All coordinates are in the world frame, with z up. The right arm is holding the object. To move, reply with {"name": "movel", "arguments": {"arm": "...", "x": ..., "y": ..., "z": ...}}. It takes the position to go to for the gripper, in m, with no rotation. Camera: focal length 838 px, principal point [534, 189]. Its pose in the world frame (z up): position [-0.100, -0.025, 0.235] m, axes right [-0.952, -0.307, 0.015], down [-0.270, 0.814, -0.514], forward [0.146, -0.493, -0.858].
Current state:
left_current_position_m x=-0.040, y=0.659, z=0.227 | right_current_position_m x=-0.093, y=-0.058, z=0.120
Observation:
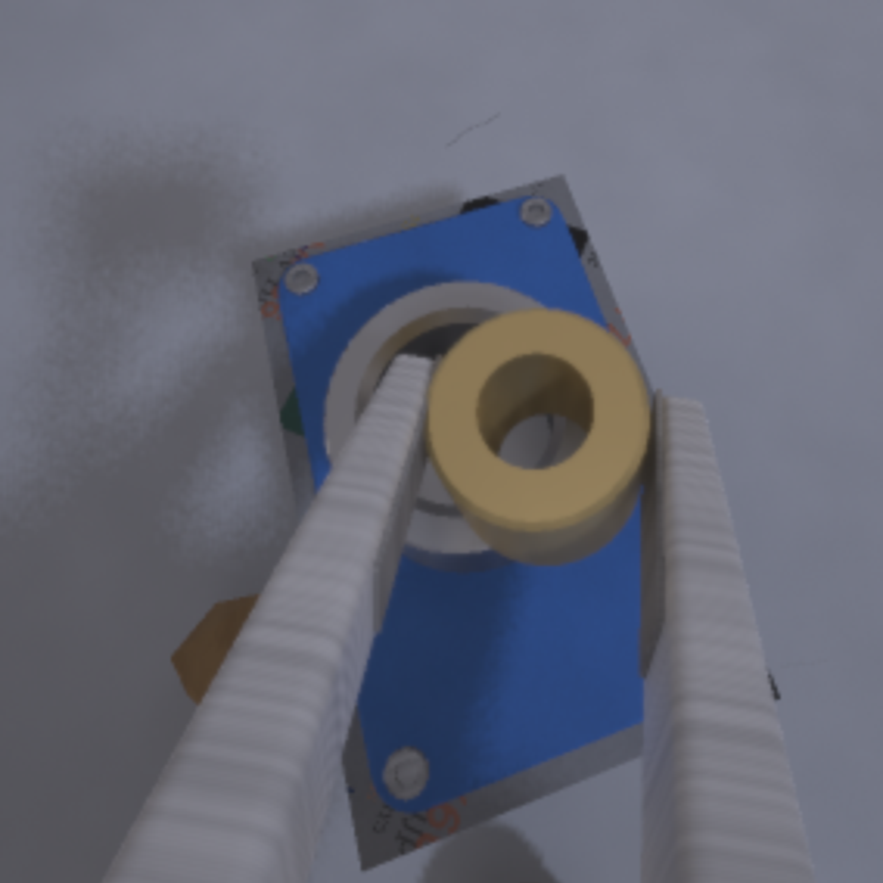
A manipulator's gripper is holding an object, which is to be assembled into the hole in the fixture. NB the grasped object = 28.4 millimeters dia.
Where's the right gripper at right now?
x=-0.093, y=-0.058, z=0.120
